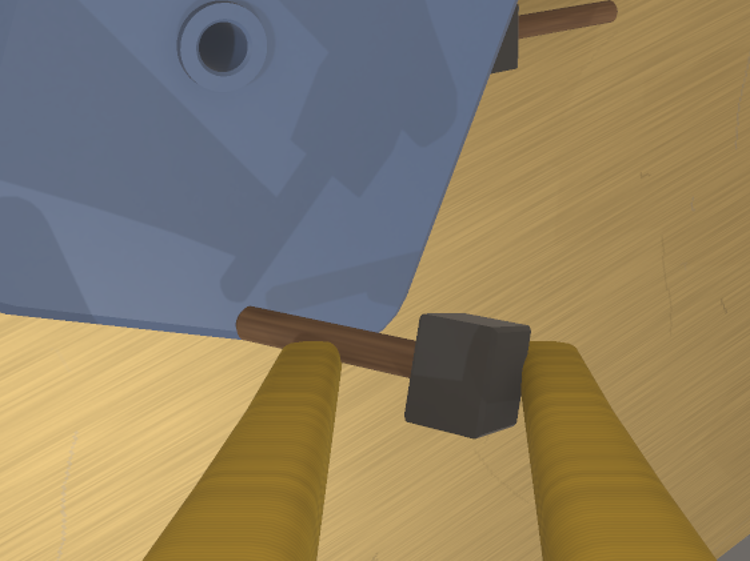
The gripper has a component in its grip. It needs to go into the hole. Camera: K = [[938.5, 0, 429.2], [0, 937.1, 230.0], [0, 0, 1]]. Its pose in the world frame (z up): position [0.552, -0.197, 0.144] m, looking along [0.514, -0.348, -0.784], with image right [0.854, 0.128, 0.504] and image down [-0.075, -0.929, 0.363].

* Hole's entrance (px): [224, 48]
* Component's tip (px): [242, 322]
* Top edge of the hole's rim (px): [222, 22]
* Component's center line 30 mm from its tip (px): [470, 372]
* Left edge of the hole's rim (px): [200, 51]
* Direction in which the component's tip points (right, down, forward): [-0.89, -0.14, 0.43]
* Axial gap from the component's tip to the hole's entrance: 2 mm
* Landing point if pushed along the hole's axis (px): [236, 313]
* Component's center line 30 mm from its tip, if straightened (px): [352, 459]
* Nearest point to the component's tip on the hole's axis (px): [232, 52]
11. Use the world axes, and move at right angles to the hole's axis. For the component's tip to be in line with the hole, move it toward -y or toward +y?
+y
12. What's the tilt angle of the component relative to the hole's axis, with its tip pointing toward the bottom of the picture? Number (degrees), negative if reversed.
+3.1
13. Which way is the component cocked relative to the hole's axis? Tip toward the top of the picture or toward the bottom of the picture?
Down
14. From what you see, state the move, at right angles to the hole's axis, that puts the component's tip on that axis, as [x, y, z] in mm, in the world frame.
[-3.2, 32.6, 0.0]
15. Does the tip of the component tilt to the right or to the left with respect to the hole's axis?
Left
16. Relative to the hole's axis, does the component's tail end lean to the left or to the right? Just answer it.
Right
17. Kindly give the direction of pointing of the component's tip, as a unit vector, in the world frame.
[-0.53, -0.14, -0.83]
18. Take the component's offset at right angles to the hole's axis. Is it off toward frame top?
No
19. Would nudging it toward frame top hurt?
No
